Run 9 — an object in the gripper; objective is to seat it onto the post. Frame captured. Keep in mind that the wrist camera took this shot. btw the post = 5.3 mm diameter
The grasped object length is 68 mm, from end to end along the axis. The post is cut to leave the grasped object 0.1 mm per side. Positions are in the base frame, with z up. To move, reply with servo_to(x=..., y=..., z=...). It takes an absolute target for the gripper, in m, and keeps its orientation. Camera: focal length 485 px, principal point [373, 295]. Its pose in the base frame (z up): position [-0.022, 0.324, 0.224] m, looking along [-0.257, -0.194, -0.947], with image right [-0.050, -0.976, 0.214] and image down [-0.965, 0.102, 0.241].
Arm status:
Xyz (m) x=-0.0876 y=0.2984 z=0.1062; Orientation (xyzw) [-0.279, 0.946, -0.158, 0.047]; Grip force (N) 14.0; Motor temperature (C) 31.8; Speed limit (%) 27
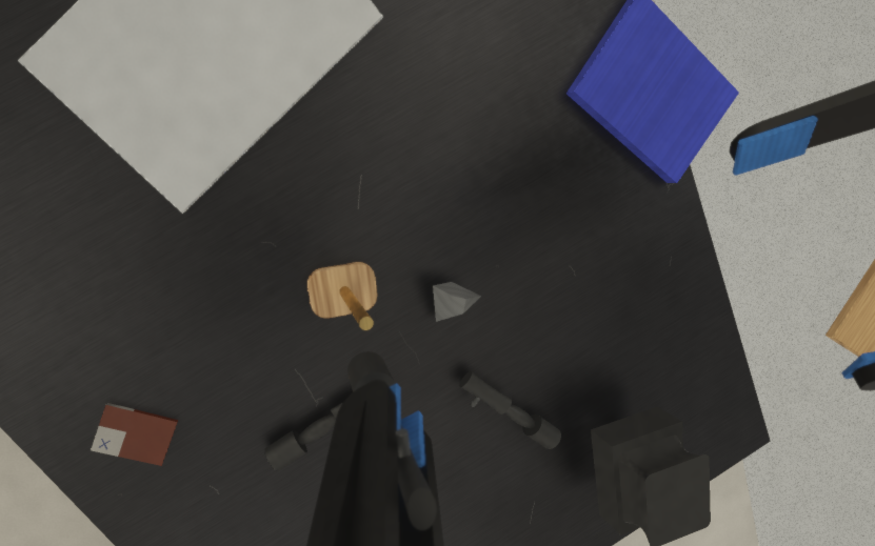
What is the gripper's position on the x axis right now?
-0.0876

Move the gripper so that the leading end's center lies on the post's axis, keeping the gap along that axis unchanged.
servo_to(x=-0.0790, y=0.2935, z=0.1062)

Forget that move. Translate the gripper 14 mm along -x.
servo_to(x=-0.1016, y=0.2984, z=0.1062)

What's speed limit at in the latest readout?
27%
